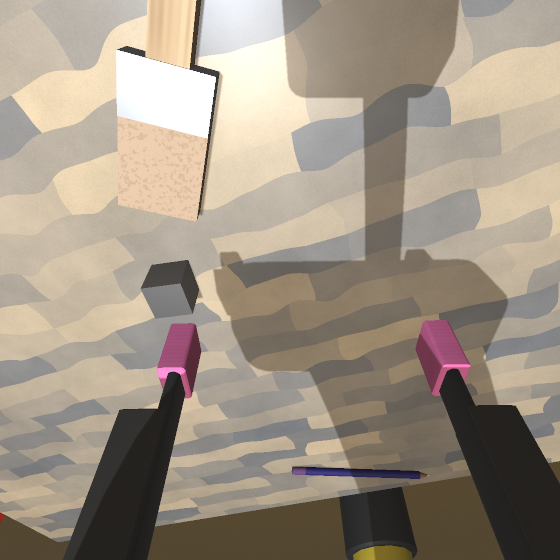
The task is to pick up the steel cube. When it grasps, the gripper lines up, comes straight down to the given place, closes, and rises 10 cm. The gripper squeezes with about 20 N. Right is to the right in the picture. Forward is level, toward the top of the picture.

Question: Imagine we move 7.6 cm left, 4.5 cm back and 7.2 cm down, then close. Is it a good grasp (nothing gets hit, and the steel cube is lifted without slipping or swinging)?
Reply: Yes

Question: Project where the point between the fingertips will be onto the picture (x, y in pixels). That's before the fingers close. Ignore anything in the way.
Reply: (177, 303)

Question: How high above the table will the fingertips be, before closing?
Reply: 1.0 cm

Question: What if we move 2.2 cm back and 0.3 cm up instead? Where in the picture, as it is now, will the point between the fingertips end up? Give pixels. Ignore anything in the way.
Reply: (306, 377)

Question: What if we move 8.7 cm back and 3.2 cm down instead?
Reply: (298, 398)

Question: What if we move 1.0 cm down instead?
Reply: (307, 319)

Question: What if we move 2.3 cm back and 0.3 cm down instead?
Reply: (305, 368)
